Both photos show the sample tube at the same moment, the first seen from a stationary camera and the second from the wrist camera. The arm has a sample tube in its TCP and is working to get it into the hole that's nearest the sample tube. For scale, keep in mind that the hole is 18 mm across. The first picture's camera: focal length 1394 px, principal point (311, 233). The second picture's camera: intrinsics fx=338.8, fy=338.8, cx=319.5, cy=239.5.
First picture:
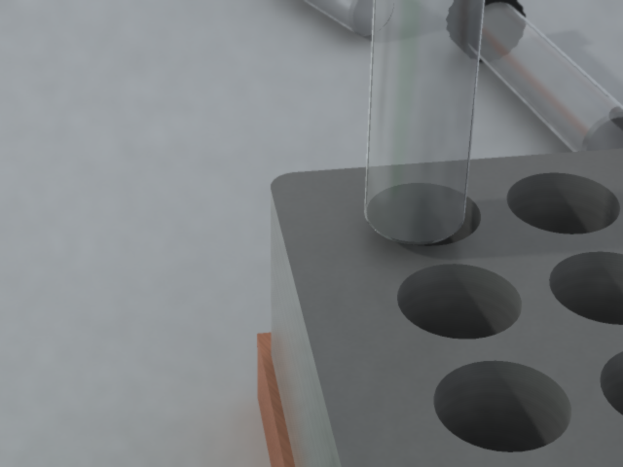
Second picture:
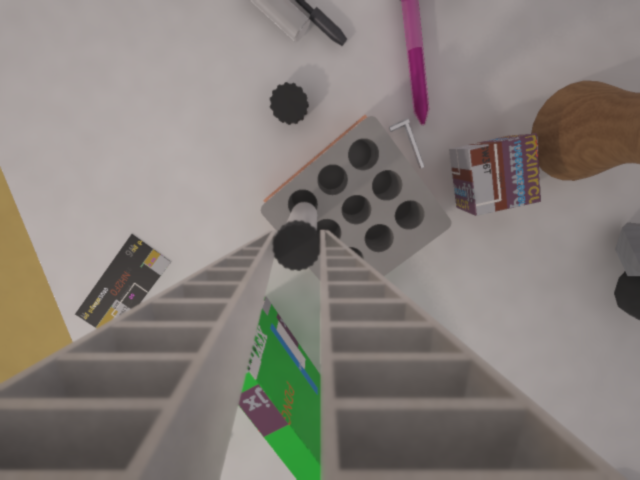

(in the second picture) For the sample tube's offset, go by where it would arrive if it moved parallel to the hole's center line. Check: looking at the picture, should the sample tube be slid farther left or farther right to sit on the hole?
Farther left
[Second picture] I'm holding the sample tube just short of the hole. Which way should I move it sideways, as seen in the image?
Left.
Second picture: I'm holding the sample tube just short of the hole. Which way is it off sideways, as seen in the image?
Right.
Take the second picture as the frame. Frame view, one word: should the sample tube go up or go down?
up
